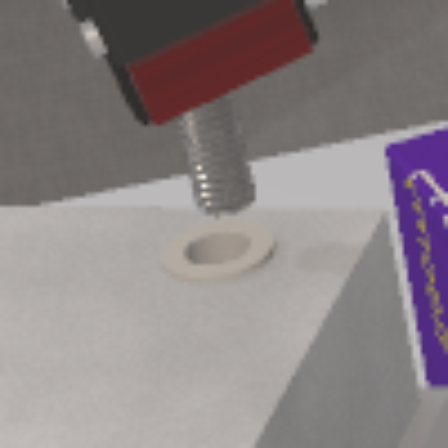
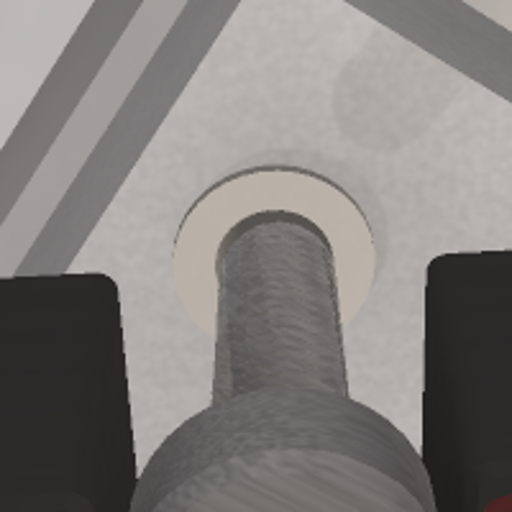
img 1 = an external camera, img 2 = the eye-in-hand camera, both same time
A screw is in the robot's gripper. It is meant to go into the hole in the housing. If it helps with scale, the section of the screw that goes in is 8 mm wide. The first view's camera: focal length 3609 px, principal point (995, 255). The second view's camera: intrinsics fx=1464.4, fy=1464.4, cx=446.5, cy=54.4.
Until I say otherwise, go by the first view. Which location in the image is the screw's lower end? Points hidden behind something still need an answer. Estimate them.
(226, 202)

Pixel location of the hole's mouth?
(217, 248)

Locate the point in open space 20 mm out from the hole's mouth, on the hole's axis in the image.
(189, 115)

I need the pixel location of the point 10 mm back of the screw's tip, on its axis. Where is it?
(212, 135)

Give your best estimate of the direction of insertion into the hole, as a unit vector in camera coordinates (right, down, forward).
[0.07, 0.86, 0.51]

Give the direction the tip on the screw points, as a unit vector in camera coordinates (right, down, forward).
[0.07, 0.86, 0.51]

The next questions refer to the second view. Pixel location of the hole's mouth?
(274, 264)

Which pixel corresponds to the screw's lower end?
(277, 272)

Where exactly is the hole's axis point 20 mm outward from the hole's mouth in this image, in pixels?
(279, 405)

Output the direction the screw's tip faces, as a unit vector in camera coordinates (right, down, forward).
[-0.12, -0.29, 0.95]

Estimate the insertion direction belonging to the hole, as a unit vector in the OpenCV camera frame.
[-0.13, -0.29, 0.95]

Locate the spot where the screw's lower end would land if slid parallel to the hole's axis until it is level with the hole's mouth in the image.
(276, 235)

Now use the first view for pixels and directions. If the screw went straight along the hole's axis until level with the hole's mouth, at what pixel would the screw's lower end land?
(235, 244)

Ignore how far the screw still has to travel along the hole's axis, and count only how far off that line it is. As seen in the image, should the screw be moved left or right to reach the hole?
Left

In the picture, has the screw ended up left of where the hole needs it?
No

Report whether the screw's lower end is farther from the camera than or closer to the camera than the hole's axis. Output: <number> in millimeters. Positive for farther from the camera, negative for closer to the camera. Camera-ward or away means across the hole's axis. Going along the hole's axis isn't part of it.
0.2
